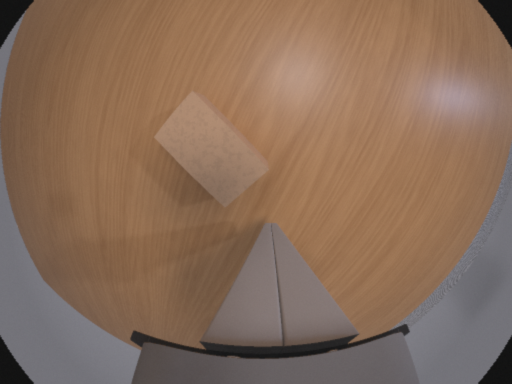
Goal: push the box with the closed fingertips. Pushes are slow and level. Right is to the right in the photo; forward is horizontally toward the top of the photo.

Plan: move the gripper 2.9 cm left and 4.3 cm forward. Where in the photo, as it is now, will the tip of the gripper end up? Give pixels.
(231, 177)

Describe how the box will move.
It slides along with almost no turn.

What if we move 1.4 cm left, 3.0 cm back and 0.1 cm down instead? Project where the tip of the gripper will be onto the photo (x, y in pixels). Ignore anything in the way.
(252, 256)

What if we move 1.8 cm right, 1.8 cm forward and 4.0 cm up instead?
(307, 242)

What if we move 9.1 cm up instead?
(278, 346)

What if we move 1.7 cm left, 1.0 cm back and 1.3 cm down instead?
(249, 231)

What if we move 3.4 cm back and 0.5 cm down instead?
(268, 257)

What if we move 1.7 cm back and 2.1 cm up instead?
(270, 264)
